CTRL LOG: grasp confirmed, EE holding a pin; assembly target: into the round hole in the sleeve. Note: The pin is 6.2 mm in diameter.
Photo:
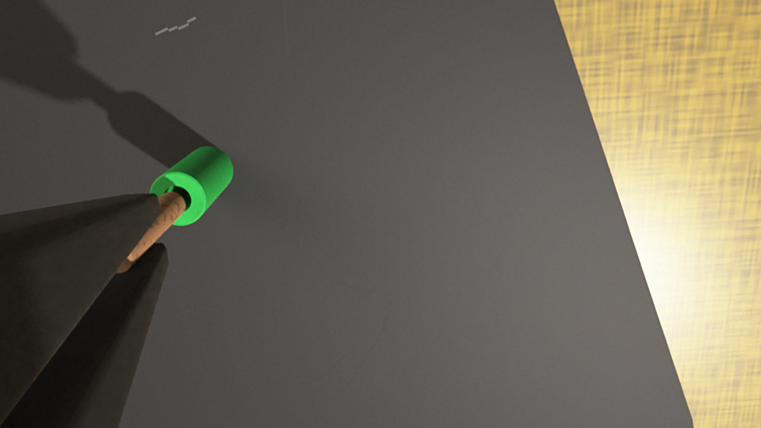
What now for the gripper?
It's lined up and straight, so guide it straight in.

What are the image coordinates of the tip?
(172, 204)

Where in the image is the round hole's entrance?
(177, 199)

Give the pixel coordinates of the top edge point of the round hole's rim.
(175, 185)

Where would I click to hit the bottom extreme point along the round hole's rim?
(178, 212)

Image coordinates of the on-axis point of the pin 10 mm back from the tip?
(157, 218)

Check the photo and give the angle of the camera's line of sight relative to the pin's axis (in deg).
25°

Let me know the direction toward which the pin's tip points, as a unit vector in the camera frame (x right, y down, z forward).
[-0.01, -0.31, 0.95]

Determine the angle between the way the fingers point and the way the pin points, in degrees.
0°

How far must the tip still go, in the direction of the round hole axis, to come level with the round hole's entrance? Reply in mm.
4.2 mm

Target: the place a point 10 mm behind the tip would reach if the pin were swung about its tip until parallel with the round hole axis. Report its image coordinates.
(157, 218)

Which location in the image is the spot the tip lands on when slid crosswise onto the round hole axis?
(171, 204)

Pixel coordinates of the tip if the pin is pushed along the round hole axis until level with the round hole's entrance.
(177, 199)
